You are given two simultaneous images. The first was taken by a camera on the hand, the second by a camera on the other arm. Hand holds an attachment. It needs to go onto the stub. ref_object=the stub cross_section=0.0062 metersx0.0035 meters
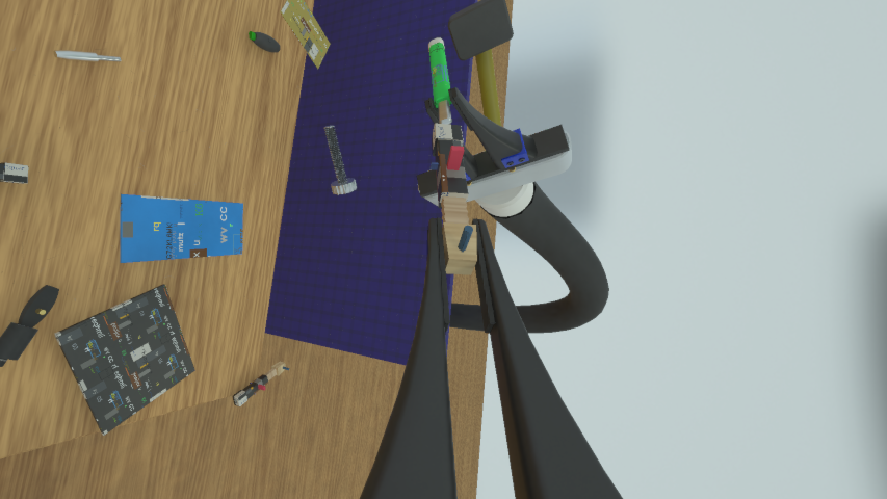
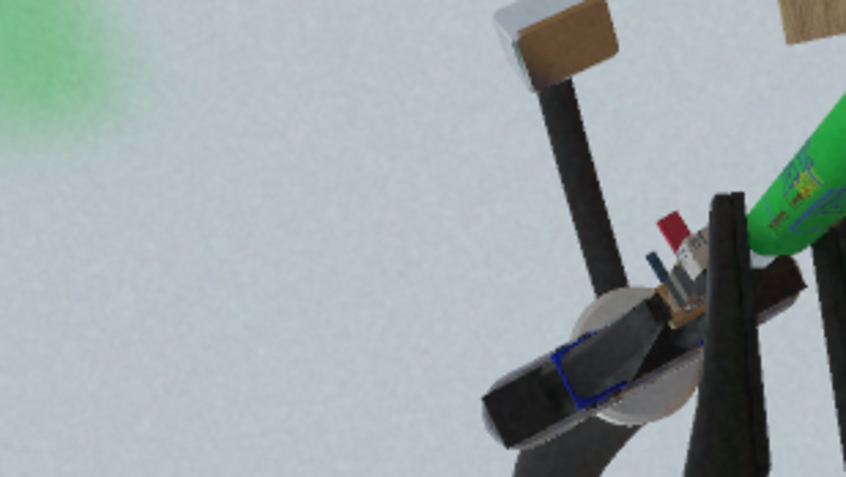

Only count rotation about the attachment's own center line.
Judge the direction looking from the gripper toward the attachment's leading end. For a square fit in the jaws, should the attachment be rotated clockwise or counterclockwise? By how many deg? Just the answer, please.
counterclockwise, 3°
